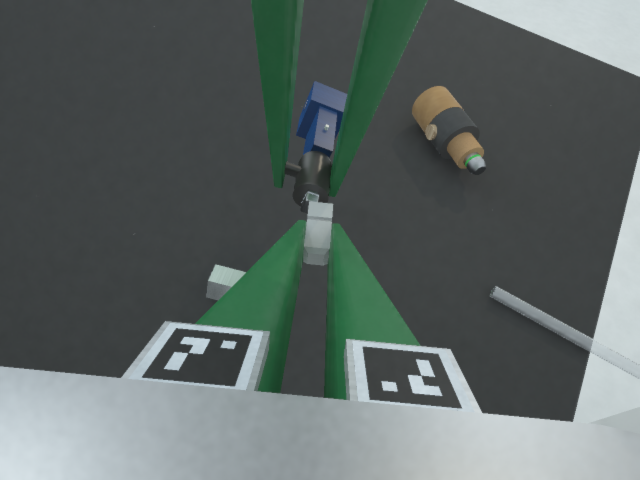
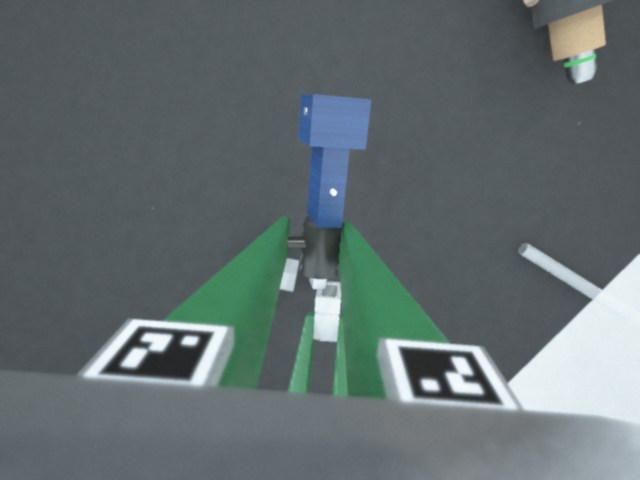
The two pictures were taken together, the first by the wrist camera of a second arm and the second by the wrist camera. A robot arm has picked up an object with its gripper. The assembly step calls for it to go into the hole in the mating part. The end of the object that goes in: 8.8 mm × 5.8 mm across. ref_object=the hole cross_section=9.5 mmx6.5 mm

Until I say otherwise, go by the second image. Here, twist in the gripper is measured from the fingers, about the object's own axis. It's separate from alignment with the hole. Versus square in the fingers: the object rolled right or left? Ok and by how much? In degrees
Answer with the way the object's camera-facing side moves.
right, 13 degrees

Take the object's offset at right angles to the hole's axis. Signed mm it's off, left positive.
5 mm

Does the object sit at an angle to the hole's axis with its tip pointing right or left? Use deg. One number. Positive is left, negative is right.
1

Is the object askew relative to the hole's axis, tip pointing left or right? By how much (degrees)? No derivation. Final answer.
left, 1 degree

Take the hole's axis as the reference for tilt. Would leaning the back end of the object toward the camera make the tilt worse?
No

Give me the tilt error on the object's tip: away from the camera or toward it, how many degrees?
Toward the camera, 7°

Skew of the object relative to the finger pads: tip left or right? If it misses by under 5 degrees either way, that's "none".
none
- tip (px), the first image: (309, 207)
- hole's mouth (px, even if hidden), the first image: (320, 211)
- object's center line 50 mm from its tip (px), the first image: (319, 136)
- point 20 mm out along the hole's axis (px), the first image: (323, 176)
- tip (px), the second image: (317, 284)
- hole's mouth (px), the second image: (329, 289)
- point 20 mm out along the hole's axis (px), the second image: (332, 248)
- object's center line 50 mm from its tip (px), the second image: (327, 168)
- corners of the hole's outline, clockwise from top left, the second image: (322, 283), (337, 284), (336, 296), (320, 294)
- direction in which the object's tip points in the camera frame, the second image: [-0.08, 0.94, 0.32]
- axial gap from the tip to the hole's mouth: 2 mm
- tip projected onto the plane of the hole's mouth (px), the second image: (317, 288)
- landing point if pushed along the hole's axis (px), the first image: (308, 210)

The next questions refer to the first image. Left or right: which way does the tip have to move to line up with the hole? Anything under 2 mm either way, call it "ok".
right

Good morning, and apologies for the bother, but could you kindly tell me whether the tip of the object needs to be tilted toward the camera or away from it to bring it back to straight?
Away

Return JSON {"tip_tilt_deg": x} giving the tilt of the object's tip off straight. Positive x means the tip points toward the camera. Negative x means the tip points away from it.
{"tip_tilt_deg": 7}
